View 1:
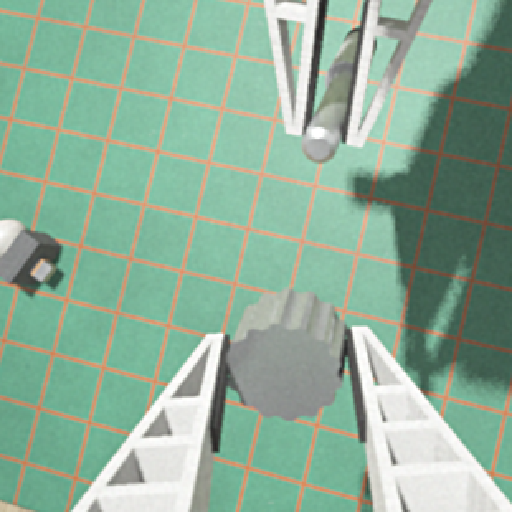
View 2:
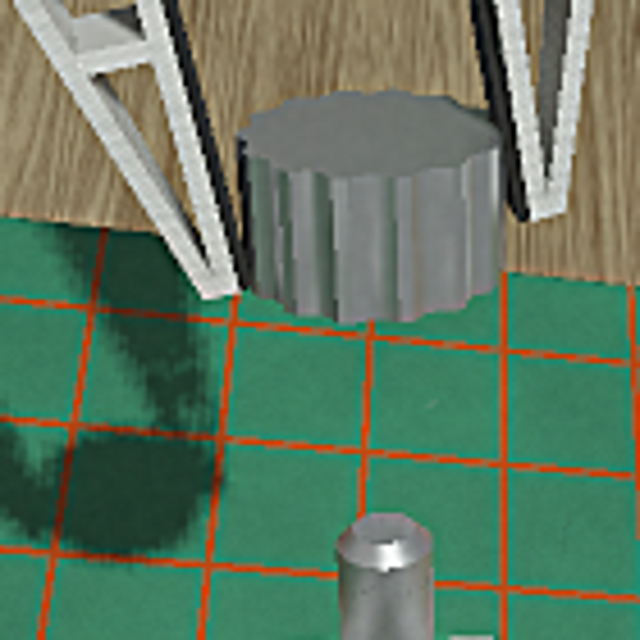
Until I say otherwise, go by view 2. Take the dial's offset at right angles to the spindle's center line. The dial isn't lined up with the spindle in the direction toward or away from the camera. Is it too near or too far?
Too far
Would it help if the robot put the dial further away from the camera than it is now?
No
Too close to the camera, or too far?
Too far.
